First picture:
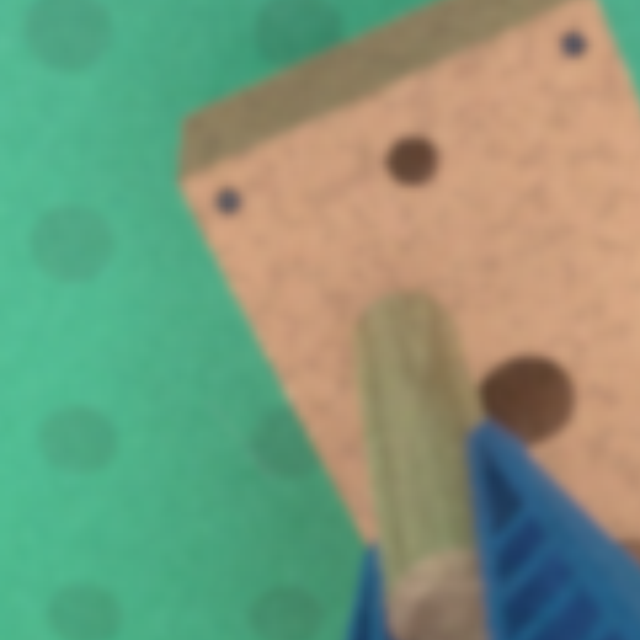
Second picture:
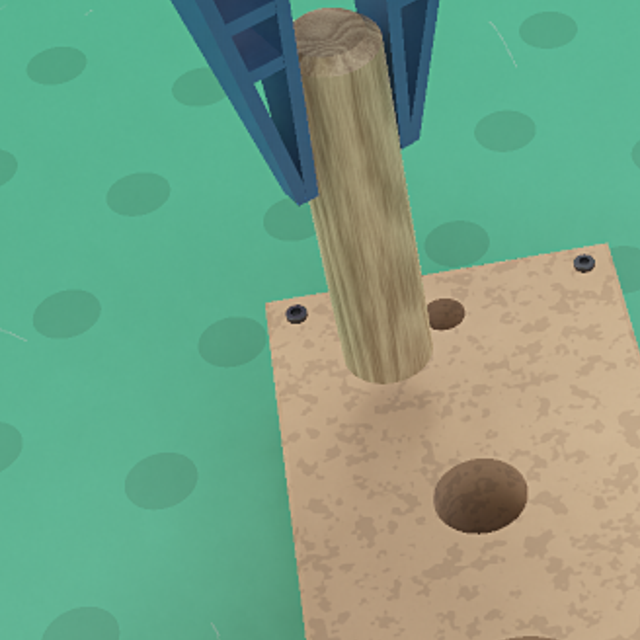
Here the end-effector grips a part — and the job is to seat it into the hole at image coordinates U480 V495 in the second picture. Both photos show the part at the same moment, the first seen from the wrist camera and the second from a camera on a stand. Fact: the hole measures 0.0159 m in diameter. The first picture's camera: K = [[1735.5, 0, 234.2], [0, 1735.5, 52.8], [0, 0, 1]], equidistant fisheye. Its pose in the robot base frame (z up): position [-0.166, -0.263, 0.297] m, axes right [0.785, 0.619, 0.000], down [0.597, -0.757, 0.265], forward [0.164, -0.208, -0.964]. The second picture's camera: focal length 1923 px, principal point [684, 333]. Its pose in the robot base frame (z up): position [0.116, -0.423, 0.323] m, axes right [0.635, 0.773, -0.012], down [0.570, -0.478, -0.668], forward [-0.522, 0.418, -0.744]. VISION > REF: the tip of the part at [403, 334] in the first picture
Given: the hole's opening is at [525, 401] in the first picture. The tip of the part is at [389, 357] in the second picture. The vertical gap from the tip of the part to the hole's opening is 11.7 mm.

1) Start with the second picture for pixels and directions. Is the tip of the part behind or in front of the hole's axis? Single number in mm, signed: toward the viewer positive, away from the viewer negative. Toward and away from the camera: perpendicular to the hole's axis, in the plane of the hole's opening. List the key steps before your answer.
The second picture: tip at [389, 357], hole at [480, 495]
The first picture: tip at [403, 334], hole at [525, 401]
Let g be the gap along the axis, d the offset away from the second picture's camera, and s the offset to the right in the second picture
s ≈ -11.1 mm
In the second picture it looks 25.6 mm out along the axis: 0.61 g + 0.79 d + 0.02 s = 25.6
In the first picture it looks -14.3 mm out along the axis: 0.48 g - 0.88 d - 0.07 s = -14.3
Solving: g = 11.8 mm, d = 23.6 mm
Answer: -23.6
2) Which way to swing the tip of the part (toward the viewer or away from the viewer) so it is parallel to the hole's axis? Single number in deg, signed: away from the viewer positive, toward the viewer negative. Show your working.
Tip at [389, 357]
50 mm back along its center line: [347, 139]
If it were straight, that would be at [347, 139]
The difference has a component of 0.2 px toward the viewer
At about 4.41 px/mm, that's 0.2 / 4.41 = 0.0 mm
Its back end leans asin(0.0 / 50) = 0° that way
Answer: 0
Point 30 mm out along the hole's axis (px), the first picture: [558, 501]
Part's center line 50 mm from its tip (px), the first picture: [443, 518]
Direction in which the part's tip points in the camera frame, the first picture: [0.00, -0.27, 0.96]
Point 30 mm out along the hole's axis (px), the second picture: [463, 379]
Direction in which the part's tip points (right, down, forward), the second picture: [0.01, 0.67, 0.74]
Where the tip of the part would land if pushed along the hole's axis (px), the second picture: [398, 401]
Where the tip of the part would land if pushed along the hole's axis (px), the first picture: [396, 301]
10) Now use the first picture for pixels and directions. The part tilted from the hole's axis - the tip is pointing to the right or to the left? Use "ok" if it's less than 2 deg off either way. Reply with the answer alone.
ok
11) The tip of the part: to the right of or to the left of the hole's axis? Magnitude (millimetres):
Left, 14.2 mm
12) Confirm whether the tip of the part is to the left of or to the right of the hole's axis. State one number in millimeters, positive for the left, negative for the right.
+14.2
